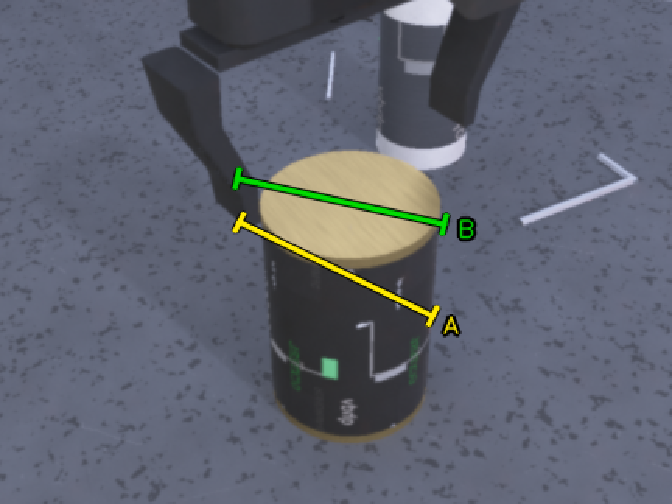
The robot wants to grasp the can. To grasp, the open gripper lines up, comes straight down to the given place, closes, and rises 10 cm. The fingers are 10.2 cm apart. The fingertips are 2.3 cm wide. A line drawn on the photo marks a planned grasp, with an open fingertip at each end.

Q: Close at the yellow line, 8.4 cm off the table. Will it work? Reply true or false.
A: true
